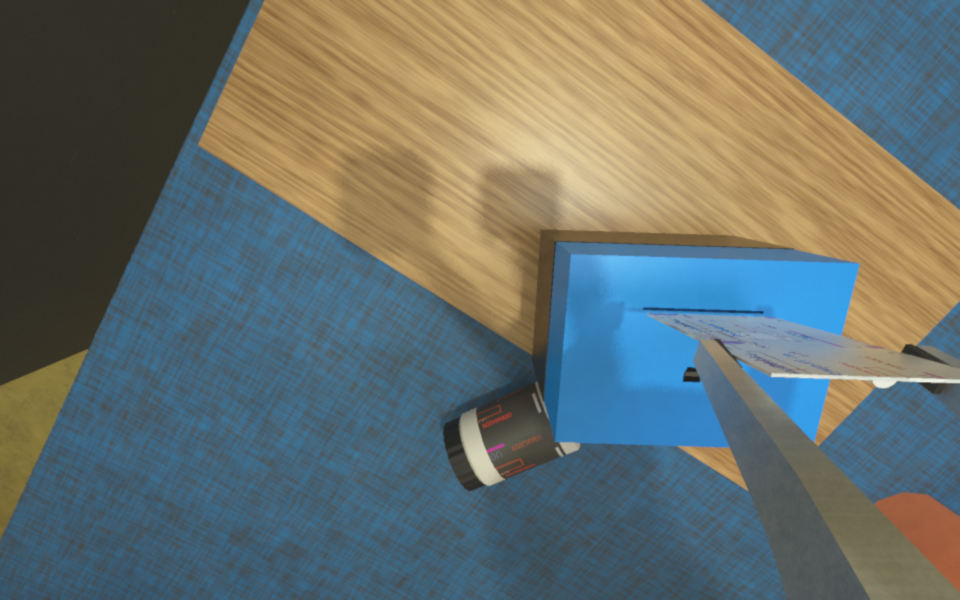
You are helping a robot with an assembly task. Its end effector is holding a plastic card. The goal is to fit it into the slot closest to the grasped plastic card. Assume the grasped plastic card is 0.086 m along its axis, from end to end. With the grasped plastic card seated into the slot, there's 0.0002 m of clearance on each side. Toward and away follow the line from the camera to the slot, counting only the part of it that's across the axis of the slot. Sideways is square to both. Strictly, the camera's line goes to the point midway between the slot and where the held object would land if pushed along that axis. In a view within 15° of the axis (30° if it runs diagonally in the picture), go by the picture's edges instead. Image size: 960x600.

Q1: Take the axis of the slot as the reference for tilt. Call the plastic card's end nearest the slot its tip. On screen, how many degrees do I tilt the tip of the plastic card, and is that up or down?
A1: 5.5°, up
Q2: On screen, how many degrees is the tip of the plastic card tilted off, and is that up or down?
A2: 5.5°, down
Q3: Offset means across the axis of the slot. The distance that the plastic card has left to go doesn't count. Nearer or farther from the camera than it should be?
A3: nearer
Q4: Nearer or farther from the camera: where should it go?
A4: farther
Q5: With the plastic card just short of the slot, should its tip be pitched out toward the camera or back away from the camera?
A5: Out toward the camera
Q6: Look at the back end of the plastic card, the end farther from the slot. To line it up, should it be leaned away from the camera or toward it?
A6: Away
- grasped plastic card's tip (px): (710,316)
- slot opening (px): (703,310)
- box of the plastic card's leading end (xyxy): [649, 313, 770, 318]
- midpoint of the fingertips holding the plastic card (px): (807,351)
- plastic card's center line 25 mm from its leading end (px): (742,327)
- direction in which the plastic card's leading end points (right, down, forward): [0.03, -0.14, 0.99]
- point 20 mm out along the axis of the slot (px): (726,324)
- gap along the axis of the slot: 0.010 m
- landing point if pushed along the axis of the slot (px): (699,309)
